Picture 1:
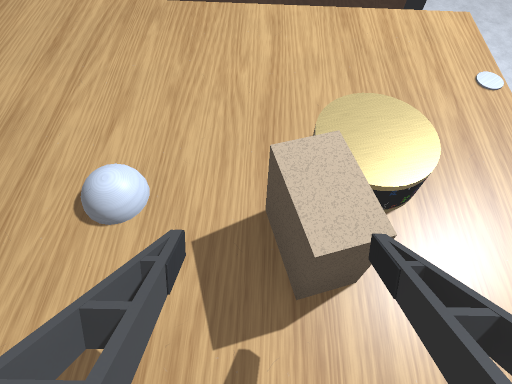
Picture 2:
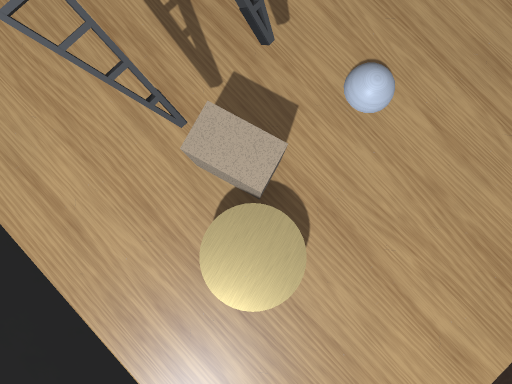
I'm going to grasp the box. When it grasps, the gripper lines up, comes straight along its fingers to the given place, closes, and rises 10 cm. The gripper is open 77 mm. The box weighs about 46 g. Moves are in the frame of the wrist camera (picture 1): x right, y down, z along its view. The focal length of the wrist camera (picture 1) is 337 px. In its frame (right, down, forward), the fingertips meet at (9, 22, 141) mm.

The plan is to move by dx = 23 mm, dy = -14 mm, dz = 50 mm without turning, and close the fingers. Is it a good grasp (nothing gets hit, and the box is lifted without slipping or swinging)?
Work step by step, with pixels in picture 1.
Open fingertips: (244, 204) and (380, 206)
Their height above the table: 45 mm
Way in: clear.
The fingers overlap it by 48 mm from their tips.
Width at the pads: 47 mm
Once gripped, the pads press on it head-on.
Weight: about 46 g
Center of mass: (316, 219)
The pads can hold that.
Answer: Yes.

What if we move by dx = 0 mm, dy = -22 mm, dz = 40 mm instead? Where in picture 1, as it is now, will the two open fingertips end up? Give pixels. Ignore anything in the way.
(201, 191) and (344, 194)

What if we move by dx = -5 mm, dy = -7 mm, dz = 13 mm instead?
(179, 222) and (348, 225)

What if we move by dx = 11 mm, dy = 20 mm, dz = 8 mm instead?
(214, 286) and (389, 289)

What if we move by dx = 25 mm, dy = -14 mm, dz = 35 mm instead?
(248, 206) and (395, 209)

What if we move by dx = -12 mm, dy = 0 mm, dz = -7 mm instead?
(151, 245) and (346, 249)

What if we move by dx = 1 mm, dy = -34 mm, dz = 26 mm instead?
(198, 165) and (354, 168)

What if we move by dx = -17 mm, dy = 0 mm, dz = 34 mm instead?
(167, 232) and (315, 235)

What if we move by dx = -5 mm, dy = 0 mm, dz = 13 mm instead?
(180, 238) and (349, 241)
